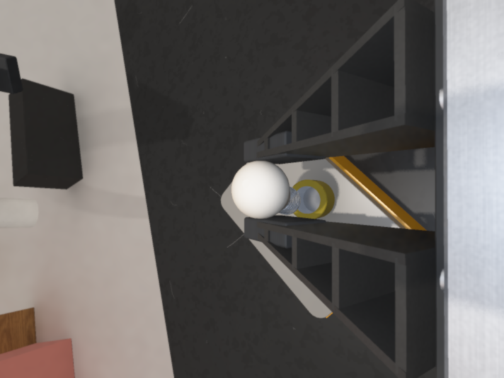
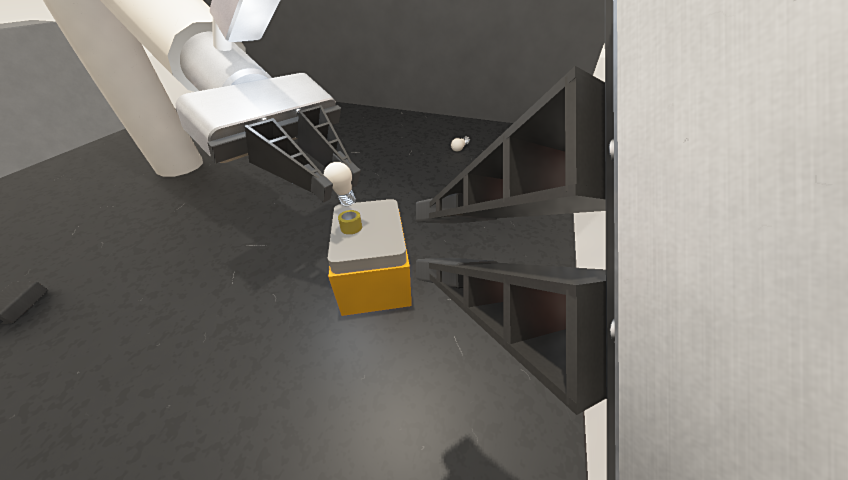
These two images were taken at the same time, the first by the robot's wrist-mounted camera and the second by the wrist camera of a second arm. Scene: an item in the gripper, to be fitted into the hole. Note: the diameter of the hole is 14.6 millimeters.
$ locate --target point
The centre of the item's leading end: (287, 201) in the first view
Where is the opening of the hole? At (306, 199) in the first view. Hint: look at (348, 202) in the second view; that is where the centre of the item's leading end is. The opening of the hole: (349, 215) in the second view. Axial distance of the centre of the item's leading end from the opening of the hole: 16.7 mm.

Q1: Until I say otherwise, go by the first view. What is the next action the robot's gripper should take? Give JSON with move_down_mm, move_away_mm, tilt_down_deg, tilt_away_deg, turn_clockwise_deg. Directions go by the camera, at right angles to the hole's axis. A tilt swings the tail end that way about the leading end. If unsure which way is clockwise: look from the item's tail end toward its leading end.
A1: {"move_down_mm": 0.2, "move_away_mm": -3.7, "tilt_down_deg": 11, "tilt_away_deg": 2, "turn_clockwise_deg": 0}
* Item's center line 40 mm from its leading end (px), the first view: (247, 184)
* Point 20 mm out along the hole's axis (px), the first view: (292, 201)
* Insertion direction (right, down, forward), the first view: [0.50, 0.00, 0.86]
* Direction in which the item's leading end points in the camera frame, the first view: [0.48, 0.20, 0.85]
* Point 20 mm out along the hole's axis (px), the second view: (345, 197)
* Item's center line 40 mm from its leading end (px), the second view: (333, 165)
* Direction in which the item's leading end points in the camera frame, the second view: [0.14, 0.68, 0.72]
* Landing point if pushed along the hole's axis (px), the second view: (351, 216)
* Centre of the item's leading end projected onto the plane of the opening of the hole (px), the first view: (300, 200)
